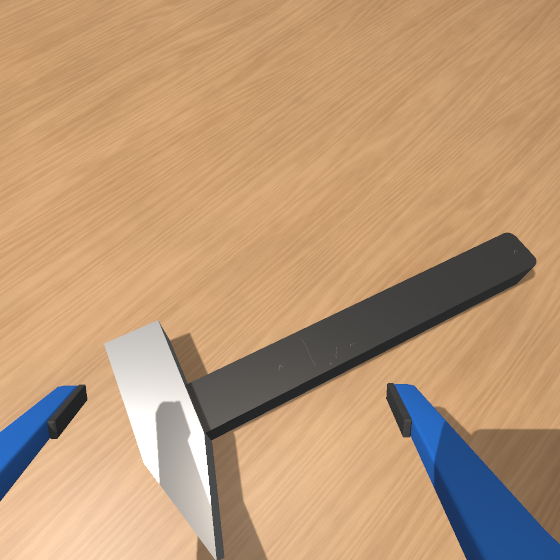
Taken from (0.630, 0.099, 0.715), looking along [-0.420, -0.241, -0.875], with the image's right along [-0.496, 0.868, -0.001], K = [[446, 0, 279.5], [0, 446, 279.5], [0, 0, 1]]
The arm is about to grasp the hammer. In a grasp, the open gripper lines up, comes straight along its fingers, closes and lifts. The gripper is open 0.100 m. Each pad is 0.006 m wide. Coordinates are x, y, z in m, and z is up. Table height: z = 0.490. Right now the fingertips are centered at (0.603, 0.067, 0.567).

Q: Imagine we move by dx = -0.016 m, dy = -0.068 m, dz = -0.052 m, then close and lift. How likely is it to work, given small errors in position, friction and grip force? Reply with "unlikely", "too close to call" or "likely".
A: unlikely

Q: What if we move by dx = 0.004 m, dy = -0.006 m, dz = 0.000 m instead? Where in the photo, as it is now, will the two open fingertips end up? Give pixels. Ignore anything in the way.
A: (66, 393) and (366, 392)

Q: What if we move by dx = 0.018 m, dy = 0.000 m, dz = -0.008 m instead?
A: (60, 443) and (360, 442)

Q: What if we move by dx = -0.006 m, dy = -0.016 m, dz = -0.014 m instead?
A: (79, 365) and (345, 364)

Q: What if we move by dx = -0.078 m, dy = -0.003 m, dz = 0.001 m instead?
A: (209, 220) and (455, 219)

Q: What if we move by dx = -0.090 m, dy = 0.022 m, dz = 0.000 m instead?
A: (278, 227) and (524, 226)

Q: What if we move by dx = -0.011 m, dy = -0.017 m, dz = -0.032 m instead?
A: (102, 369) and (343, 368)

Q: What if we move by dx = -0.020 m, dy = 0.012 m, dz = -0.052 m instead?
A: (181, 396) and (404, 395)

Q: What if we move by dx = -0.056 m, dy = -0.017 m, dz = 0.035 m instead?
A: (123, 190) and (428, 189)
